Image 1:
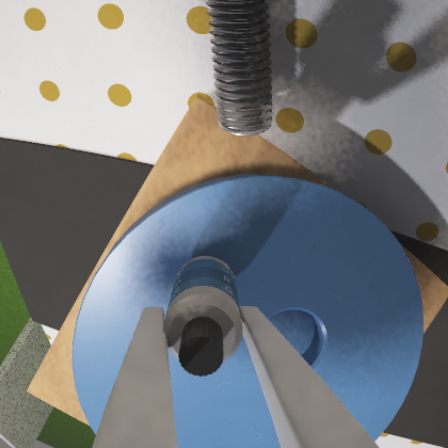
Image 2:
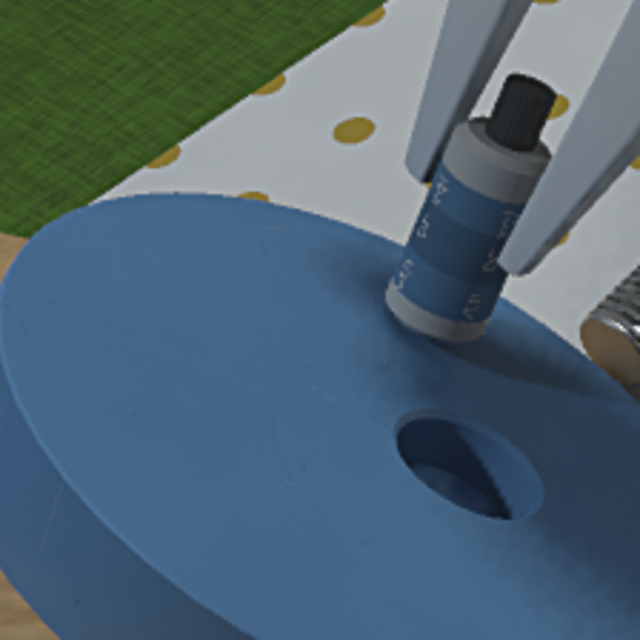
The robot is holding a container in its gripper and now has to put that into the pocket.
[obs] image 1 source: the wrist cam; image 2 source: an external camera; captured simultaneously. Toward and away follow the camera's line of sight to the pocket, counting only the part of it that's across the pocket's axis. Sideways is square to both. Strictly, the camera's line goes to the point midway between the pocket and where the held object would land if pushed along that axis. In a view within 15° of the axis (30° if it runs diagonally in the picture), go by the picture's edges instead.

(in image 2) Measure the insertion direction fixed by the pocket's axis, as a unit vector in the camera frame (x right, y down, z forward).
[-0.52, 0.77, 0.38]
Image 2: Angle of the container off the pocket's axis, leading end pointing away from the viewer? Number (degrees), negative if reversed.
-1
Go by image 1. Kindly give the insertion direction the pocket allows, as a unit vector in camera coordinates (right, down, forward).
[0.06, -0.28, 0.96]
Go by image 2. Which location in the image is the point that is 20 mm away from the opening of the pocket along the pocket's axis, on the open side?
(517, 384)
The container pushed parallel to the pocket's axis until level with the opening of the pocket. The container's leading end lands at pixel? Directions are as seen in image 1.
(204, 281)
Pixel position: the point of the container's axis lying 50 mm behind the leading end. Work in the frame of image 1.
(201, 346)
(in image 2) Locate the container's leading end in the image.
(431, 320)
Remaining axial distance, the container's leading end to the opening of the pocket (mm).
2.6 mm
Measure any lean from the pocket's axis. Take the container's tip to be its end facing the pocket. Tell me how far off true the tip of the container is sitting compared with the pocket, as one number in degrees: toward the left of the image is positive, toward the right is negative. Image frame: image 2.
-6°
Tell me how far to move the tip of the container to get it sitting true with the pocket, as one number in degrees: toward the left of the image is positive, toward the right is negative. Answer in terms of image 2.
6°
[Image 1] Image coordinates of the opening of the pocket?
(289, 345)
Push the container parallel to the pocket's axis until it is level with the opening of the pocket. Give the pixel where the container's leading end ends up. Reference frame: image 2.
(426, 329)
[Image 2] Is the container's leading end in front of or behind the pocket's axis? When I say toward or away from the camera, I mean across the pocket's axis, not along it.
behind
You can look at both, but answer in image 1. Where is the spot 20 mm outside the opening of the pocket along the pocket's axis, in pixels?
(304, 369)
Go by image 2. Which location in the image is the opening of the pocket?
(469, 463)
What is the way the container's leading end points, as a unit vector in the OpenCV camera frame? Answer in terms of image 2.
[-0.42, 0.82, 0.38]
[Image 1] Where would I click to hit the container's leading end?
(205, 283)
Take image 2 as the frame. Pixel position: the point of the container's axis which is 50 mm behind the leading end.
(521, 110)
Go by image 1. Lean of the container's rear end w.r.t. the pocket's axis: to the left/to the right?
left
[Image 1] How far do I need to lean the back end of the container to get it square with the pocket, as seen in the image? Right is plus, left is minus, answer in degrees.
6°
